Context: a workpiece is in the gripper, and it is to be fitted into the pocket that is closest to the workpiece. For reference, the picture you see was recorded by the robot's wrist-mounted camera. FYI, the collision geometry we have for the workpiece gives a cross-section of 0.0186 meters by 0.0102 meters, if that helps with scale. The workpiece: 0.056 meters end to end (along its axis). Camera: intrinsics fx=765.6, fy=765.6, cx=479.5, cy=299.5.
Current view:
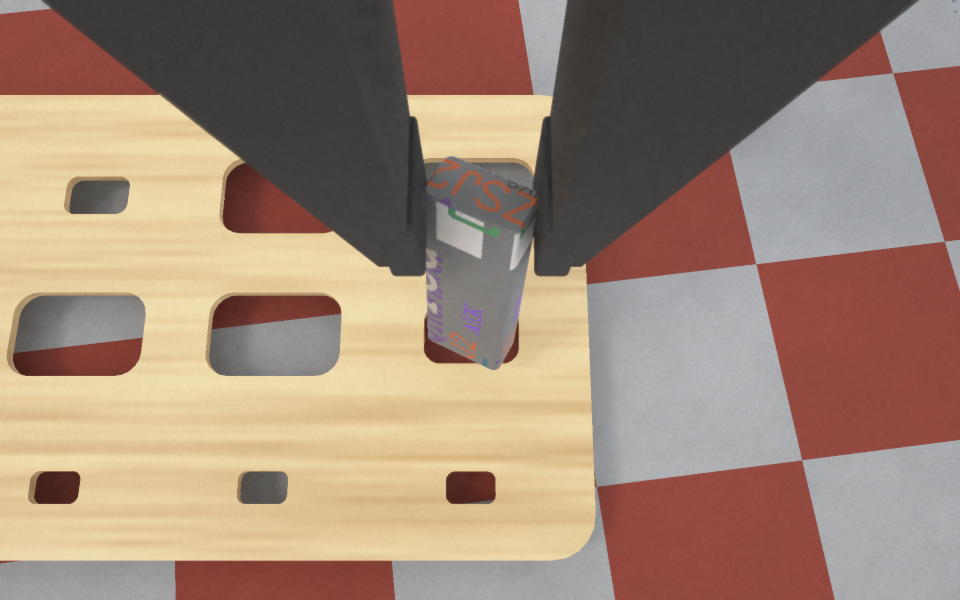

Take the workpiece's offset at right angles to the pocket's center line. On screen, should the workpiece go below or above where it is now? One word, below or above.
above

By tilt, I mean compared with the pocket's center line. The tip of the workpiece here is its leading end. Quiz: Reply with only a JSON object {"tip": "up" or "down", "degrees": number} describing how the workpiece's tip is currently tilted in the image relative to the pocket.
{"tip": "down", "degrees": 14}

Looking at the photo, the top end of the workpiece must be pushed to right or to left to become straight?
left

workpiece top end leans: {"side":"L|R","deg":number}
{"side":"R","deg":3}

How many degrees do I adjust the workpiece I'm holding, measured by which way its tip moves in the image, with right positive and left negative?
3°

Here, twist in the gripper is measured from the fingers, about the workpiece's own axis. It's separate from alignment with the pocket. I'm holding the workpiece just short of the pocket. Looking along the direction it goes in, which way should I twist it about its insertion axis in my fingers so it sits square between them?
Counterclockwise

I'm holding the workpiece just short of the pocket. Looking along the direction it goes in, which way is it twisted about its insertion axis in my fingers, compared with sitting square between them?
Clockwise

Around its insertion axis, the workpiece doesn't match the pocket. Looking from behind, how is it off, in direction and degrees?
Clockwise by 27°

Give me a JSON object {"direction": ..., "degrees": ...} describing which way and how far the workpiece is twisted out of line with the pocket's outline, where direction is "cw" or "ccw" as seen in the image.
{"direction": "cw", "degrees": 27}
